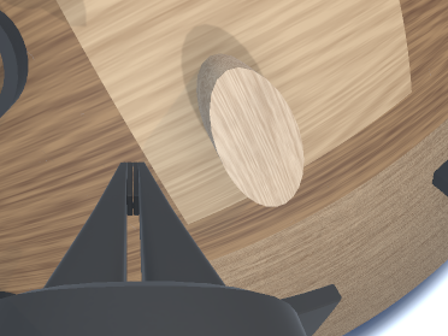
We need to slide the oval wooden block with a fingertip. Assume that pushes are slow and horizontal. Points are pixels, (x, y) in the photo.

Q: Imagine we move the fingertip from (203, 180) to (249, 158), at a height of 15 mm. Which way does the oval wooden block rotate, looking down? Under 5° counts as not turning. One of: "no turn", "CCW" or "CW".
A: CCW
